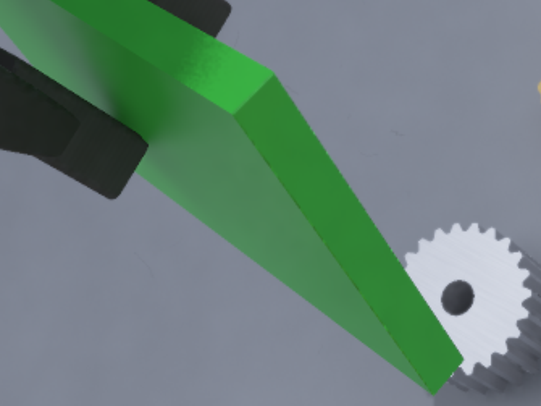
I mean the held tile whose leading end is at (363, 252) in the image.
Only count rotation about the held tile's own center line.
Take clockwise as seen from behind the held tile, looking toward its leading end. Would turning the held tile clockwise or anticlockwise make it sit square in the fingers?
Clockwise

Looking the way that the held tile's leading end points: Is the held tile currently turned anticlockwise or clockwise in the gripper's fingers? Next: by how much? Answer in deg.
Anticlockwise, 15 degrees

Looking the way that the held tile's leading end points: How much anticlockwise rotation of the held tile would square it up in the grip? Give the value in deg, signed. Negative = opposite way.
-15

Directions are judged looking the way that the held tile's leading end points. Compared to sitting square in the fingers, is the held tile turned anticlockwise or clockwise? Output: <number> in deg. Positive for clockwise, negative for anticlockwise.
-15
